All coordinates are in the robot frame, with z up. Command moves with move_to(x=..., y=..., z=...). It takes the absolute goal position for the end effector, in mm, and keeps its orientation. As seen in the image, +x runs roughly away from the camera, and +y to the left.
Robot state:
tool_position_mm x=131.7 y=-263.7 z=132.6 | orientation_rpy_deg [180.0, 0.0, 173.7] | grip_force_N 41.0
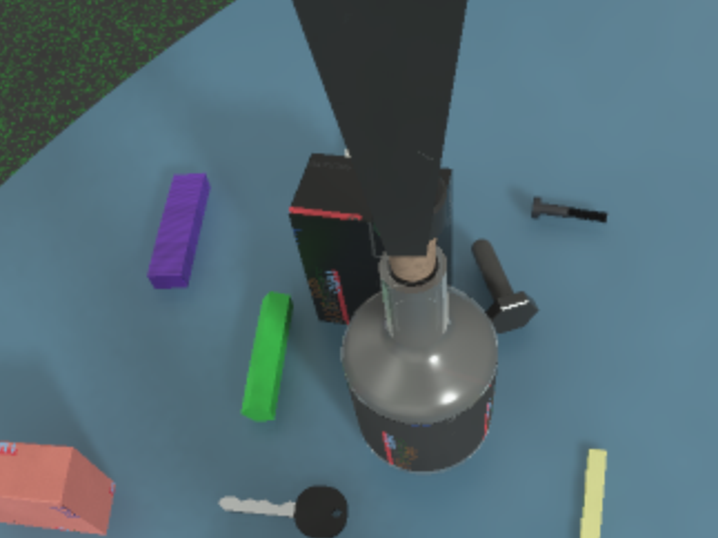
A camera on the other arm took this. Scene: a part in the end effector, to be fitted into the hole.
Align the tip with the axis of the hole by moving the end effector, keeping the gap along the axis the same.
move_to(x=131.7, y=-263.7, z=132.6)
